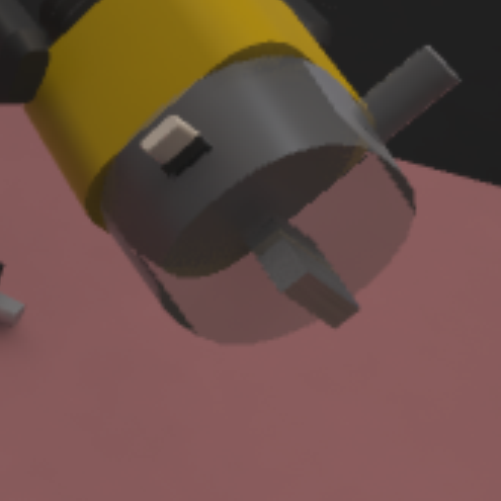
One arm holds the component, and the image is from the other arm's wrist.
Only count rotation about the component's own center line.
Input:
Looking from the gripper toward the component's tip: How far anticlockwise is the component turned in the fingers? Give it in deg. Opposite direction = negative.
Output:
31
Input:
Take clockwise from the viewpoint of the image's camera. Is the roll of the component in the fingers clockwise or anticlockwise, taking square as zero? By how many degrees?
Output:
Clockwise, 31 deg
